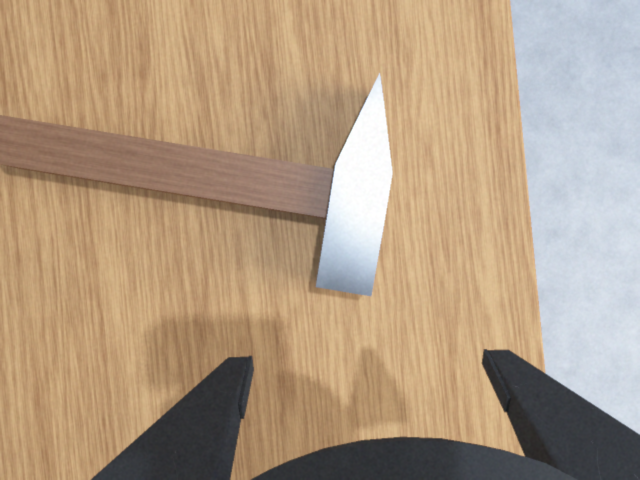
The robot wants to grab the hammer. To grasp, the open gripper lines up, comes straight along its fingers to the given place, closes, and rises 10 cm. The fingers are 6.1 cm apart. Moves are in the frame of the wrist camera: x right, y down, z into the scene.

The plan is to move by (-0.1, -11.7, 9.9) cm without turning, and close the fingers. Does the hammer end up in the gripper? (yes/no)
no

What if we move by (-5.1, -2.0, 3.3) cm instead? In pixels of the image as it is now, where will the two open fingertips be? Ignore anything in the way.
(119, 277) and (297, 272)

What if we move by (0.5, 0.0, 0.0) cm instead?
(273, 362) and (502, 356)

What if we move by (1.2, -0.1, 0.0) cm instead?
(297, 358) and (527, 352)

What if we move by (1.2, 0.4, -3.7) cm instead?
(288, 436) and (619, 429)

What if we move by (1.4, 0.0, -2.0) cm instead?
(302, 388) and (579, 381)

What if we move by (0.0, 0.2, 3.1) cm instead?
(266, 343) and (448, 338)

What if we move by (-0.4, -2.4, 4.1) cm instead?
(259, 265) and (430, 259)
